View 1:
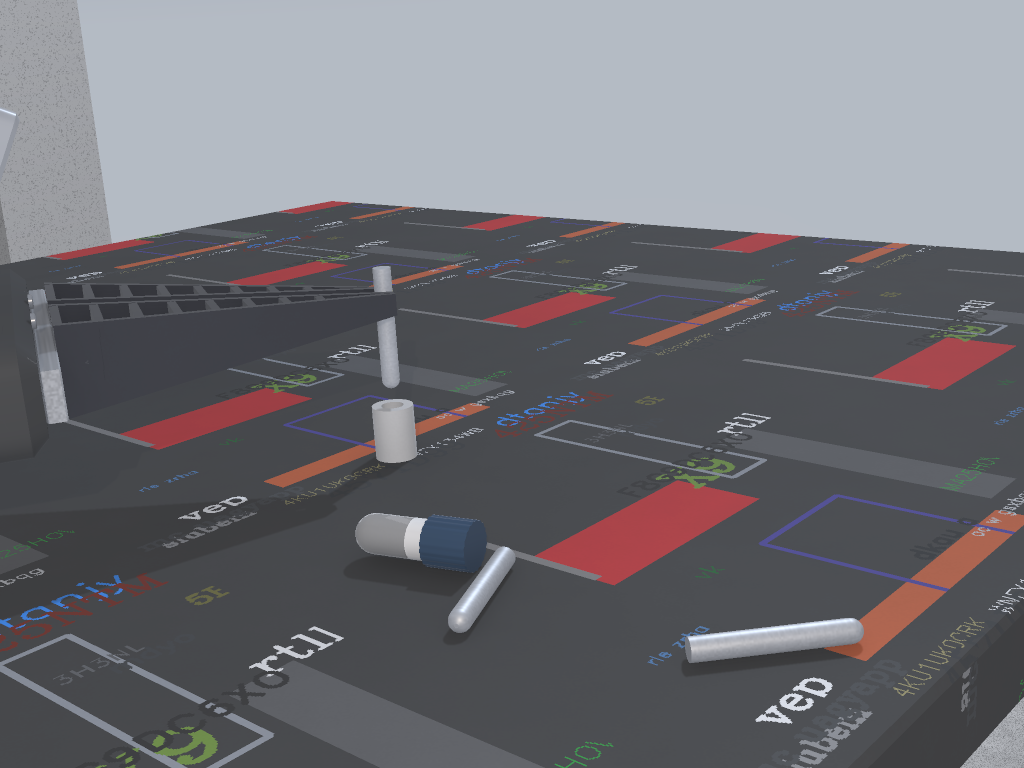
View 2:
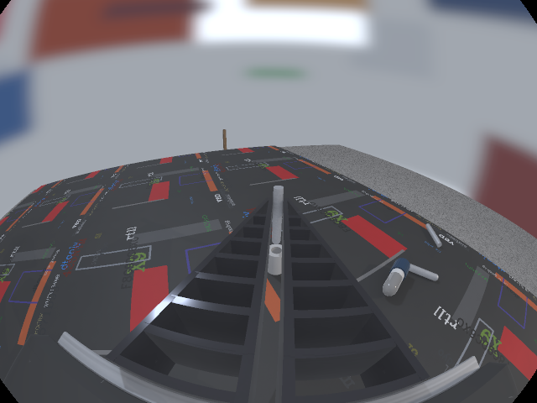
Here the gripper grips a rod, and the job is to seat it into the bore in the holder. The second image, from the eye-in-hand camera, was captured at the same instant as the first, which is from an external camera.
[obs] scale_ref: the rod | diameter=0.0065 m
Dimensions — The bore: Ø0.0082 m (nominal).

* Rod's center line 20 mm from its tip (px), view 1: [387, 334]
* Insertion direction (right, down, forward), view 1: [0.06, 0.96, 0.28]
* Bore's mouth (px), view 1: [392, 405]
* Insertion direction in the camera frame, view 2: [-0.01, 0.90, 0.43]
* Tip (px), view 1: [391, 387]
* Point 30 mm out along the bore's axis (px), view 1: [385, 325]
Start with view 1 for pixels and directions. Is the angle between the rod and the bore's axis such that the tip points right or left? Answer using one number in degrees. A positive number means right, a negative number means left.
0
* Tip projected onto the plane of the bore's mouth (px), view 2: [275, 249]
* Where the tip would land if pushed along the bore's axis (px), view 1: [393, 404]
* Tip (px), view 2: [276, 243]
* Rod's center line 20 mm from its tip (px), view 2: [277, 220]
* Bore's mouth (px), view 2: [276, 250]
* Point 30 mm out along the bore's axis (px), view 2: [278, 216]
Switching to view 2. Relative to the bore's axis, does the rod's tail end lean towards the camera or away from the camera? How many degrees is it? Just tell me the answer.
0°
